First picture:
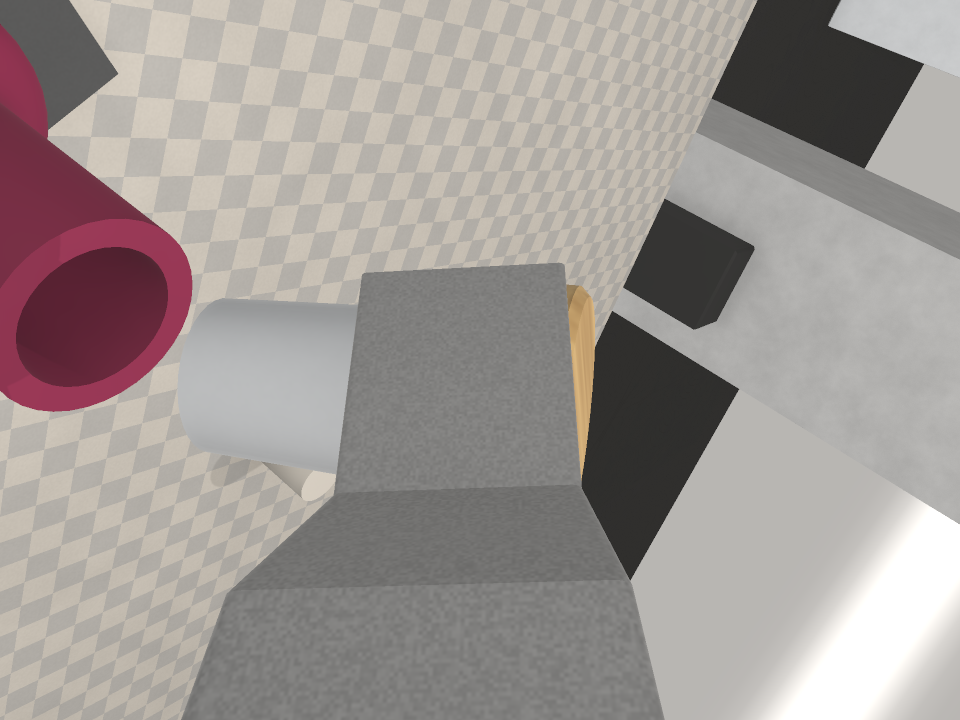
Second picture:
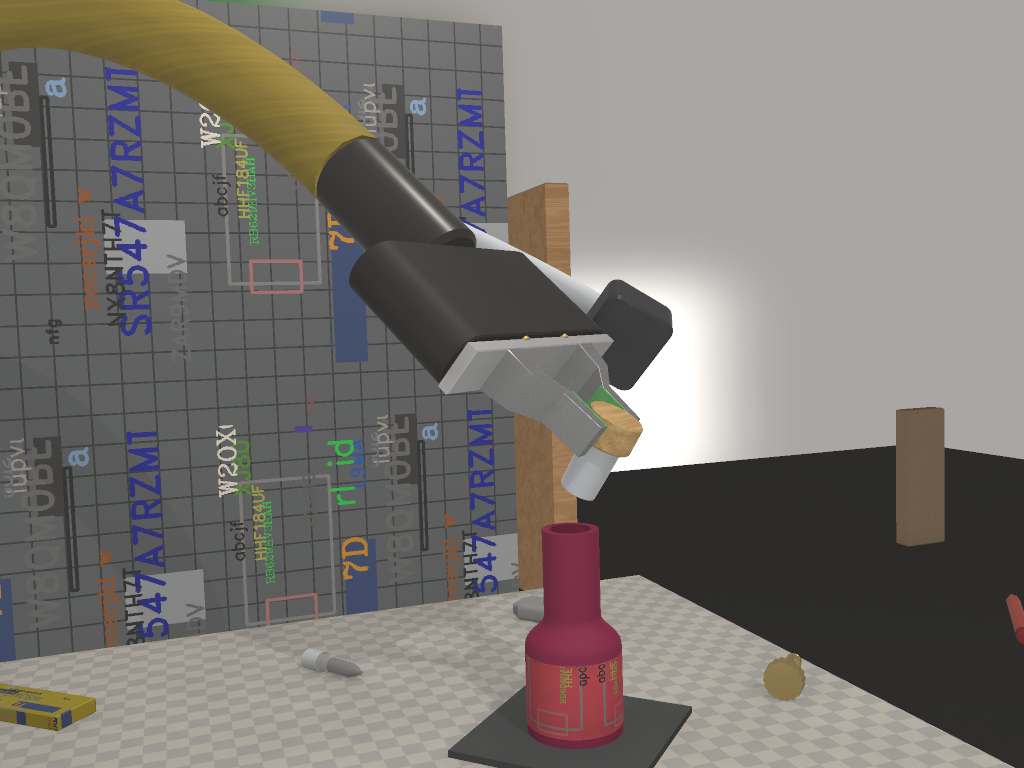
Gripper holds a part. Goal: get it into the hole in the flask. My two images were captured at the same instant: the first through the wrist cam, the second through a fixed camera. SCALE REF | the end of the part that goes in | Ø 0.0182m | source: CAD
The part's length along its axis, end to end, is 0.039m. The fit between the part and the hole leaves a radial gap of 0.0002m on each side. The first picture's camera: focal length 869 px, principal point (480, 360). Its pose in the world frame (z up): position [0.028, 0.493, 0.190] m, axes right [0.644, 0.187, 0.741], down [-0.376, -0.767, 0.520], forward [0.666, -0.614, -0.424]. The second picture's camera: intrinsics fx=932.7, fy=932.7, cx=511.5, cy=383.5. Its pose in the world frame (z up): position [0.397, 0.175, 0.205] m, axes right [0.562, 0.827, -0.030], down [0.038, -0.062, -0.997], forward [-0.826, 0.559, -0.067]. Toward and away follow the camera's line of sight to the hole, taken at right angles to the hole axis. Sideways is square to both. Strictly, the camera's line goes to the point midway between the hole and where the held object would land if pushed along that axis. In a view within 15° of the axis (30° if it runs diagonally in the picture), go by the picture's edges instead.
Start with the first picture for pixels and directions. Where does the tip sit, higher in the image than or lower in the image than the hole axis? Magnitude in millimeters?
higher, 4.3 mm
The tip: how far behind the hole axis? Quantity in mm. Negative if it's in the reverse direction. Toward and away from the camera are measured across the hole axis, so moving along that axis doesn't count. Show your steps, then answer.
The first picture: tip at (221, 375), hole at (97, 318)
The second picture: tip at (577, 489), hole at (570, 528)
Let g be the gap along the axis, d the offset away from the first picture's camera, and s the offset downward in the first picture
s ≈ -4.3 mm
In the first picture it looks 13.0 mm out along the axis: 0.71 g + 0.71 d + 0.02 s = 13.0
In the second picture it looks 17.1 mm out along the axis: 0.98 g - 0.21 d + 0.07 s = 17.1
Solving: g = 17.9 mm, d = 0.6 mm
Answer: 0.6
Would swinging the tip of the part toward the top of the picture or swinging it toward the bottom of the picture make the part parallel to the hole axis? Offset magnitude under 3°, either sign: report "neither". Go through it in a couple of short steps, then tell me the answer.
Tip at (221, 375)
30 mm back along its center line: (489, 404)
If it were straight, that would be at (416, 543)
The difference has a component of 154.5 px toward the top of the picture
At about 10.22 px/mm, that's 154.5 / 10.22 = 15.1 mm
Its rear end leans asin(15.1 / 30) = 30° that way, so its tip points toward the bottom of the picture
Answer: up
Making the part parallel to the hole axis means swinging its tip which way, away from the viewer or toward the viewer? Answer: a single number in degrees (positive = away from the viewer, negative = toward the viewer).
2
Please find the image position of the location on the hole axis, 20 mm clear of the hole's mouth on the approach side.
(201, 413)
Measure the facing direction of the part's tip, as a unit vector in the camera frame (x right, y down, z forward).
[-0.97, -0.10, 0.22]
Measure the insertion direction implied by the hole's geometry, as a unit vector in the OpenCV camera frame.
[-0.74, -0.52, 0.42]
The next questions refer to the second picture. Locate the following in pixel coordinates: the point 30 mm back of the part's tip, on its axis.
(608, 432)
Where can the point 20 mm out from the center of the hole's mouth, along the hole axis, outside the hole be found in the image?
(568, 484)
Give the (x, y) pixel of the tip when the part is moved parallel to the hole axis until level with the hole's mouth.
(578, 529)
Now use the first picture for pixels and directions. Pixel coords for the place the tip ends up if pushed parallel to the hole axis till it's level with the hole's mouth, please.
(127, 294)
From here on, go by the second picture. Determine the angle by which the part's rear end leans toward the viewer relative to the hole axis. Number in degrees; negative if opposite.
13
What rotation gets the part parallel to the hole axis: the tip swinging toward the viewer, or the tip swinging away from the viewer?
toward
